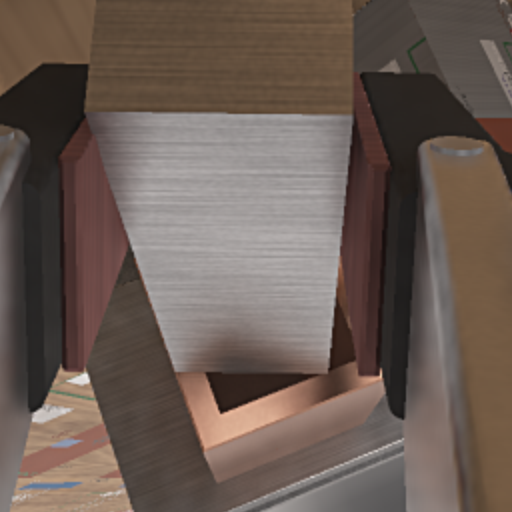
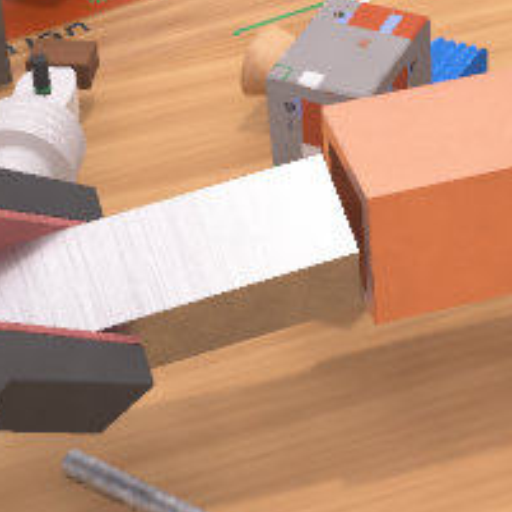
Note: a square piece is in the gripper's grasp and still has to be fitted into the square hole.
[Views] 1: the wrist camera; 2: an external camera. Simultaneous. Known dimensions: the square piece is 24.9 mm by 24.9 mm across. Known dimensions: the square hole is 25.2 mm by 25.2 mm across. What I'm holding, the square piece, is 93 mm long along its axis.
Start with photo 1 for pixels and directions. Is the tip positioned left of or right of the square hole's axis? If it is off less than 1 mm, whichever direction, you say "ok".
Left
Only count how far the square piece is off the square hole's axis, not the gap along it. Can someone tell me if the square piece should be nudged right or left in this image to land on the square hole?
It should be nudged right.
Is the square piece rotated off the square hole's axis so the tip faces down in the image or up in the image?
Down
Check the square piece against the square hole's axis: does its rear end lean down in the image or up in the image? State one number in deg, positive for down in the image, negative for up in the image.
-6
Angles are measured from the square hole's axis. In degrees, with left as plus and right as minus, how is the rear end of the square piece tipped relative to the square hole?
+2°
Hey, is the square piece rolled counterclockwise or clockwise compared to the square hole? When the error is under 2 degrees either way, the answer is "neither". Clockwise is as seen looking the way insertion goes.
Clockwise
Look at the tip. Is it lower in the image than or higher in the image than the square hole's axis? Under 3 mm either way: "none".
none
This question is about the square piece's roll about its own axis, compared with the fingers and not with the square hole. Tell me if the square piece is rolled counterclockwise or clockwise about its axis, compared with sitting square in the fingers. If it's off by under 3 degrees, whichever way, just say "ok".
ok
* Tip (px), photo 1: (253, 299)
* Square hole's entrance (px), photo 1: (264, 315)
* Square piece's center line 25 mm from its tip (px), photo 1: (248, 246)
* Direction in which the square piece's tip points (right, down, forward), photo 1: [-0.01, 0.45, 0.89]
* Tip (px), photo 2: (341, 230)
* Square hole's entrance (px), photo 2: (347, 216)
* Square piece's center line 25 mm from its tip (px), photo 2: (231, 263)
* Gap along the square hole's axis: 2 mm
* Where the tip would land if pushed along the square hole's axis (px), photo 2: (349, 228)
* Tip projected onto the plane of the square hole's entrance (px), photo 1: (254, 301)
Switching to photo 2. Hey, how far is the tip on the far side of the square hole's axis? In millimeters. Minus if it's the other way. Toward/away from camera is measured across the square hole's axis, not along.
1
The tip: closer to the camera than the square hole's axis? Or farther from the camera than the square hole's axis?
Farther
